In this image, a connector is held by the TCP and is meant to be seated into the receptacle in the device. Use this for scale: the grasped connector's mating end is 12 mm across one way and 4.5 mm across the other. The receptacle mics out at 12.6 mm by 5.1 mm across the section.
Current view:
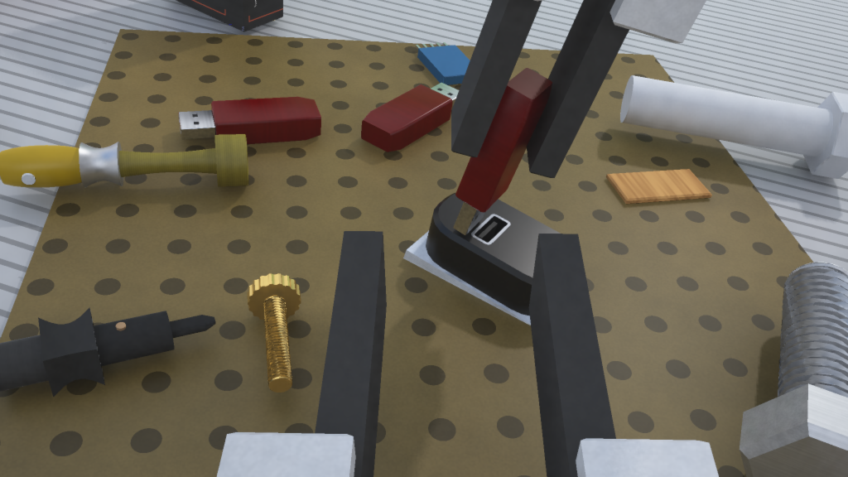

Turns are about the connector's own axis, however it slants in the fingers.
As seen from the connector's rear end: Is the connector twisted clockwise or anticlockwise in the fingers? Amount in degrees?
29° clockwise

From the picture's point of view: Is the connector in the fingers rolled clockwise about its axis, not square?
Yes
